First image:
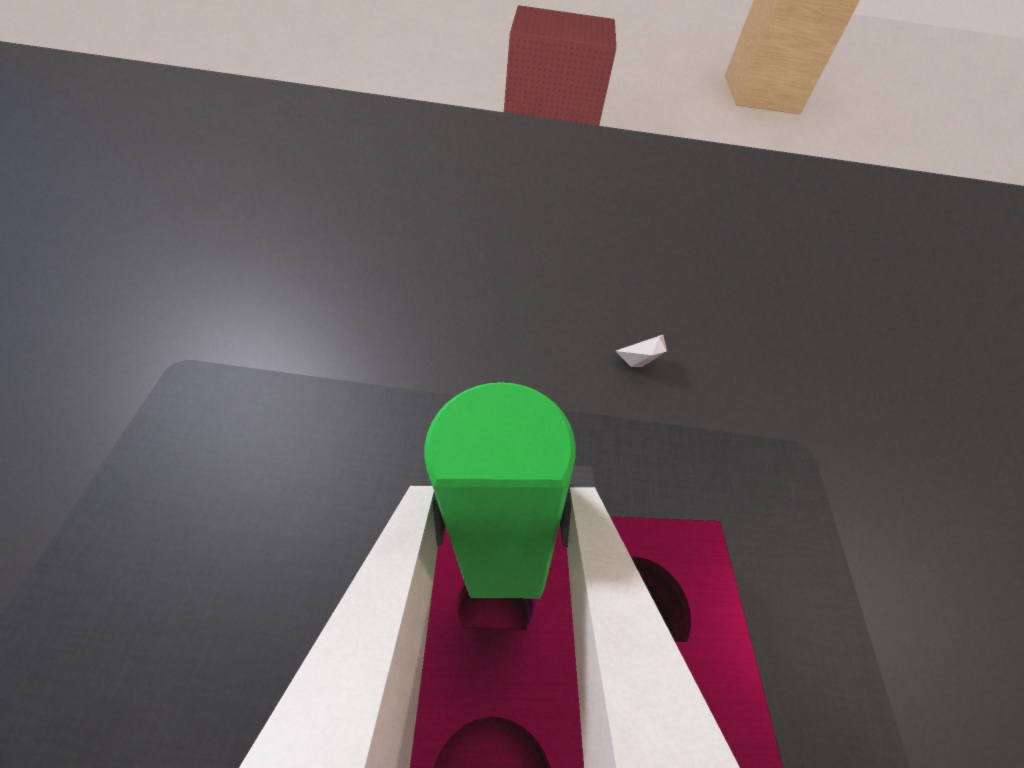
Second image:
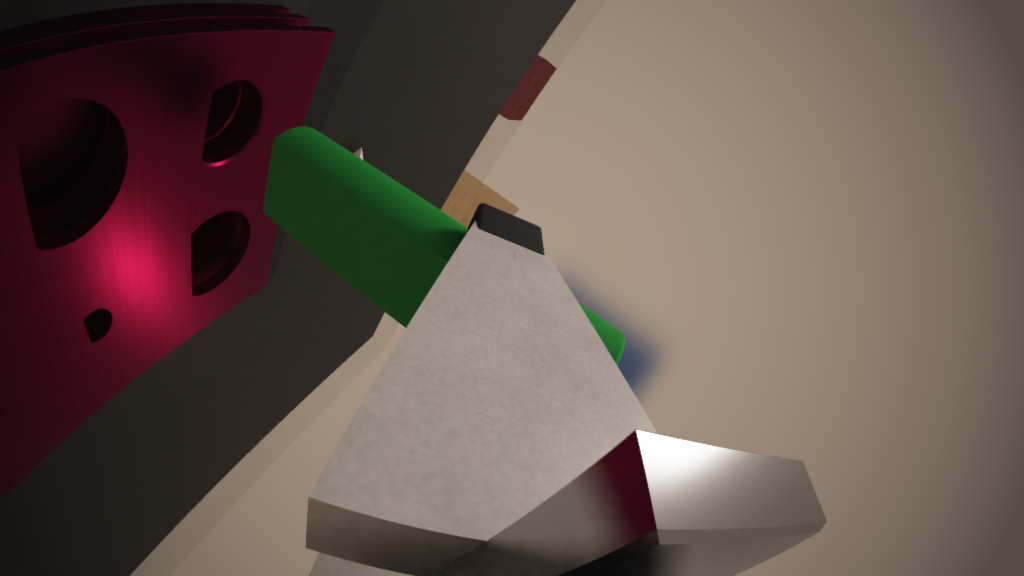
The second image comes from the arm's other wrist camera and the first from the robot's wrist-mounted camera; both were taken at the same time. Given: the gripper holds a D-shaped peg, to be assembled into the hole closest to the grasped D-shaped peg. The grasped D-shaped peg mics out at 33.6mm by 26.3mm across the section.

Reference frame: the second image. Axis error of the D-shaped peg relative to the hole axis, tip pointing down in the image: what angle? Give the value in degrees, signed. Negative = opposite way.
1
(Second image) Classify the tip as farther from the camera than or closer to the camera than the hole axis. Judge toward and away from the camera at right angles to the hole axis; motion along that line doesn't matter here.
farther
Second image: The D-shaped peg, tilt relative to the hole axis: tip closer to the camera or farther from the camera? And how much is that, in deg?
7 degrees farther
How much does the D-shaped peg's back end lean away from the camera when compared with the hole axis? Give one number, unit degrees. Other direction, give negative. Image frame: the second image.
-7
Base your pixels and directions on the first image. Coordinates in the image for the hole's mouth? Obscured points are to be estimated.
[496, 603]
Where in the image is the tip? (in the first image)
[505, 573]
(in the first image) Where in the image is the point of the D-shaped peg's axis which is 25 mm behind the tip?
[504, 557]
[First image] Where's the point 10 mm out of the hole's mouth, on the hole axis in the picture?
[497, 597]
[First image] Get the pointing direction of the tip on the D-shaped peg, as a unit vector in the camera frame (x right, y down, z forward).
[0.00, 0.56, 0.83]
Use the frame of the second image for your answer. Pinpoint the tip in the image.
[287, 169]
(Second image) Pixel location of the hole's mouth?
[229, 124]
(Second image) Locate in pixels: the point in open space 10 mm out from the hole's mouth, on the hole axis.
[242, 135]
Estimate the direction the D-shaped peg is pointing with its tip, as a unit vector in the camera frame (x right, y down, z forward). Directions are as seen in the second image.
[-0.82, -0.56, 0.10]
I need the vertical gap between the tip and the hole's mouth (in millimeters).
35.1
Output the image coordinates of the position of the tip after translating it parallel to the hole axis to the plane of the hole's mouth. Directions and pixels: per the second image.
[233, 126]
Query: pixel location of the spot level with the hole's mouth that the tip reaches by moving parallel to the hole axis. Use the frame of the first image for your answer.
[499, 597]
